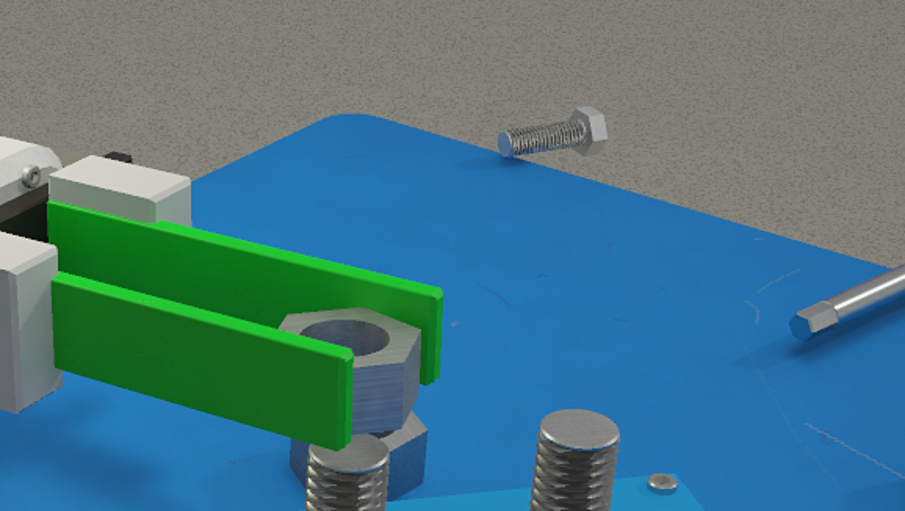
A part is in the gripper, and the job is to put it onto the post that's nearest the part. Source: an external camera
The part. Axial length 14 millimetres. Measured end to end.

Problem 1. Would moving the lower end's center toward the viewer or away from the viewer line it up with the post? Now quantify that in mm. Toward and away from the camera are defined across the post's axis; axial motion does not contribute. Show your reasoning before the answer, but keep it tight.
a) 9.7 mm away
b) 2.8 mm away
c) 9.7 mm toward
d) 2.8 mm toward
Lower end at (342, 404), post at (349, 448)
Gap along the axis ≈ 11.1 mm
Pushed straight on, it lands at (339, 455)
Its miss has a component of 7.4 px toward the viewer
Scale that way ≈ 2.64 px/mm
Offset = 7.4 / 2.64 = 2.8 mm
So: b

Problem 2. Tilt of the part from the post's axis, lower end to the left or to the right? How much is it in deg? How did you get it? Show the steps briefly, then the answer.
Lower end at (342, 404)
10 mm back along its center line: (344, 355)
If it were straight, that would be at (346, 356)
The difference has a component of 2.1 px to the left
At about 5.44 px/mm, that's 2.1 / 5.44 = 0.4 mm
Its tail end leans asin(0.4 / 10) = 2° that way, so its lower end points to the right
So: right, 2 deg

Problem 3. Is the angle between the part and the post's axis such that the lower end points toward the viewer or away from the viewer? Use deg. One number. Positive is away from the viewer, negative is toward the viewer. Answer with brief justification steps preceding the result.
Lower end at (342, 404)
10 mm back along its center line: (344, 355)
If it were straight, that would be at (346, 356)
The difference has a component of 1.1 px away from the viewer
At about 2.51 px/mm, that's 1.1 / 2.51 = 0.4 mm
Its tail end leans asin(0.4 / 10) = 2° that way, so its lower end points toward the viewer
So: -2

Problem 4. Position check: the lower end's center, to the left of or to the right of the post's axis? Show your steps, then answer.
Lower end at (342, 404), post at (349, 448)
Gap along the axis ≈ 11.1 mm
Pushed straight on, it lands at (339, 455)
Its miss has a component of 9.1 px to the left
Scale that way ≈ 5.29 px/mm
Offset = 9.1 / 5.29 = 1.7 mm
So: left

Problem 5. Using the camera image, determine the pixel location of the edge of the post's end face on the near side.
(347, 468)

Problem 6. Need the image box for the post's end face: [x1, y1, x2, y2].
[311, 430, 387, 468]

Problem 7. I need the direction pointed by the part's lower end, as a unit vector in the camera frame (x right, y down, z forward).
[0.02, 0.89, 0.46]
